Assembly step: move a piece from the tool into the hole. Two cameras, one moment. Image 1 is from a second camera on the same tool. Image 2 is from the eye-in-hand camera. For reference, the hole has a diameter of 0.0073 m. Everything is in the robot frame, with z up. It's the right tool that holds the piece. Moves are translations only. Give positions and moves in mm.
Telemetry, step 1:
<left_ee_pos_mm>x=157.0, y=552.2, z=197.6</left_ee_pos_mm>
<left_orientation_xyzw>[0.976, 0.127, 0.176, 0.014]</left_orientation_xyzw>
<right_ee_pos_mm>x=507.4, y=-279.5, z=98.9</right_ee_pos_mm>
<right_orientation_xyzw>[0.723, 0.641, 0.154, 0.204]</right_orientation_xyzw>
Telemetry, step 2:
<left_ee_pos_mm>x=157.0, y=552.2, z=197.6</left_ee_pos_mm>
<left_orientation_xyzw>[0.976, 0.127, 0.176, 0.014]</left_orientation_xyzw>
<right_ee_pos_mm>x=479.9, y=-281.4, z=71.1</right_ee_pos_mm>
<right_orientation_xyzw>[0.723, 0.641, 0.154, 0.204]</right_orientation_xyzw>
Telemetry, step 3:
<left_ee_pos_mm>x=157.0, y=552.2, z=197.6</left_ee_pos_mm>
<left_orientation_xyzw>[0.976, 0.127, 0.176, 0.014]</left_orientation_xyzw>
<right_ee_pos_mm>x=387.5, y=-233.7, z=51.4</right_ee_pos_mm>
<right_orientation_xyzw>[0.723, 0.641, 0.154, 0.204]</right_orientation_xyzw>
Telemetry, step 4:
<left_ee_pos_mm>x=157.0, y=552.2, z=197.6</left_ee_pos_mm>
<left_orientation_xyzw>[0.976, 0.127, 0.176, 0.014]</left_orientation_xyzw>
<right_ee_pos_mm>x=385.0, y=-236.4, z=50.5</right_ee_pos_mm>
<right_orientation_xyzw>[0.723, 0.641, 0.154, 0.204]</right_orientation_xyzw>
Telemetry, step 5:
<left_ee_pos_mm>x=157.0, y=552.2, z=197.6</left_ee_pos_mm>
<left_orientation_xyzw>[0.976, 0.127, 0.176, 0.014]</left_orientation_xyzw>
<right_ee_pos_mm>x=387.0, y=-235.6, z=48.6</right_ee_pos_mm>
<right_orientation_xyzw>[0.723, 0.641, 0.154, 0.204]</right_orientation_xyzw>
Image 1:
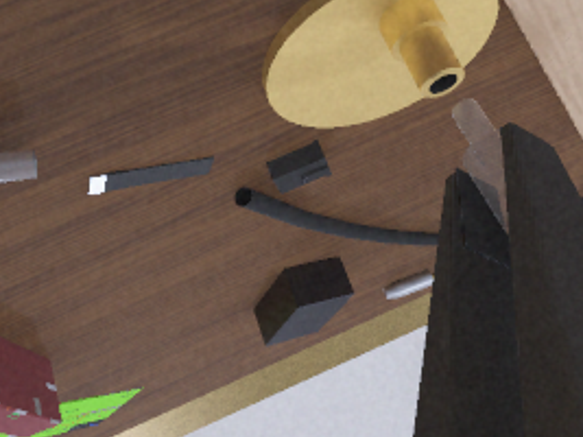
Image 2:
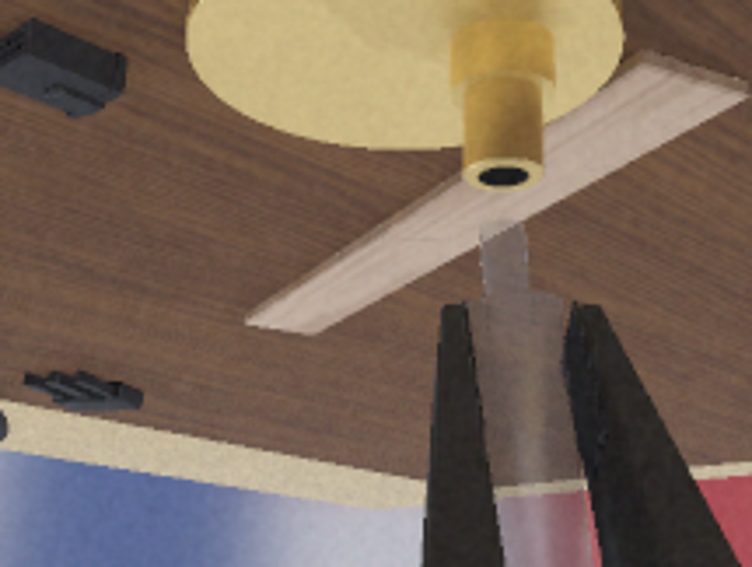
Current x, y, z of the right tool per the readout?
x=387.0, y=-235.6, z=48.6

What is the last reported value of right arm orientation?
[0.723, 0.641, 0.154, 0.204]

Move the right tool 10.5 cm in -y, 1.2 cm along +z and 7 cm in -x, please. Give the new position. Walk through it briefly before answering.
Now at x=387.0, y=-235.6, z=48.6
Move by x=-70.0, y=-105.0, z=12.0
x: 387.0 - 70.0 = 317.0
y: -235.6 - 105.0 = -340.6
z: 48.6 + 12.0 = 60.6
Final answer: x=317.0, y=-340.6, z=60.6
